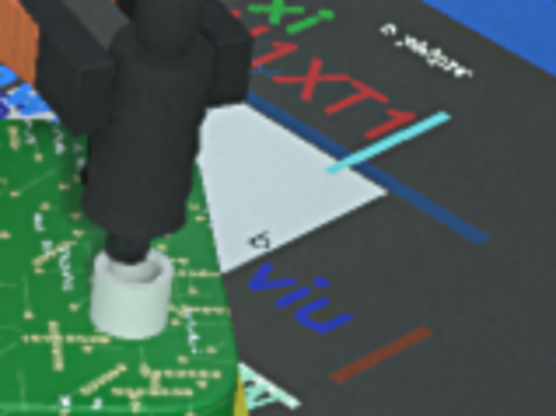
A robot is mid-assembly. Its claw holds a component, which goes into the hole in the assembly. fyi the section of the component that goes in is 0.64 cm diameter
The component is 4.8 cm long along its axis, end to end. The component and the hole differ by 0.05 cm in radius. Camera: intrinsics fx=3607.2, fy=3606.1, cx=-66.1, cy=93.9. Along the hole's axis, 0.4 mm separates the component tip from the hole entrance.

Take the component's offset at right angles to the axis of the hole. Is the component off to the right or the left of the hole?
It's off to the left.
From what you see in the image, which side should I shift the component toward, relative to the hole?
The right
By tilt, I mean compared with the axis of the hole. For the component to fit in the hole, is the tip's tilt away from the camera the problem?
No
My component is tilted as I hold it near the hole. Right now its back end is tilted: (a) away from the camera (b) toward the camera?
a
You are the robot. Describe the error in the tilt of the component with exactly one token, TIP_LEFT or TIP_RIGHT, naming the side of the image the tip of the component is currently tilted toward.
TIP_LEFT
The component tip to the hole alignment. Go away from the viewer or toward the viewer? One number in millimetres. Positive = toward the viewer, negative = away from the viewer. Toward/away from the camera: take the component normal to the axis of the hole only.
2.7
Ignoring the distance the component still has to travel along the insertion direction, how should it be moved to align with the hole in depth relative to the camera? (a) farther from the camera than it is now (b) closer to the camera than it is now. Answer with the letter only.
b
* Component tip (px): (125, 253)
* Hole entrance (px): (134, 267)
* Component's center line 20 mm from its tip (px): (147, 133)
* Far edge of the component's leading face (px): (127, 241)
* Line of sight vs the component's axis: 57.5 degrees
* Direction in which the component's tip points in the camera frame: [-0.12, 0.85, 0.51]
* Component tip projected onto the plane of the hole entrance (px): (125, 255)
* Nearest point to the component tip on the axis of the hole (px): (134, 264)
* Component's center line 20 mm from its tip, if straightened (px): (138, 135)
